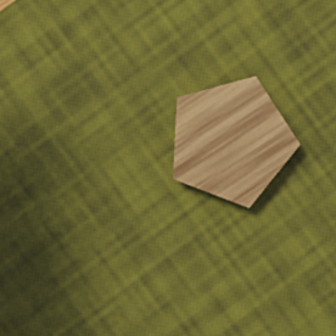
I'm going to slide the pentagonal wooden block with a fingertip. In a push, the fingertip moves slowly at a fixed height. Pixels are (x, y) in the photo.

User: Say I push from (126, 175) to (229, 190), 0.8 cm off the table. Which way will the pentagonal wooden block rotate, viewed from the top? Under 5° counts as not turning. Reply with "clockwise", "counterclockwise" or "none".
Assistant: counterclockwise
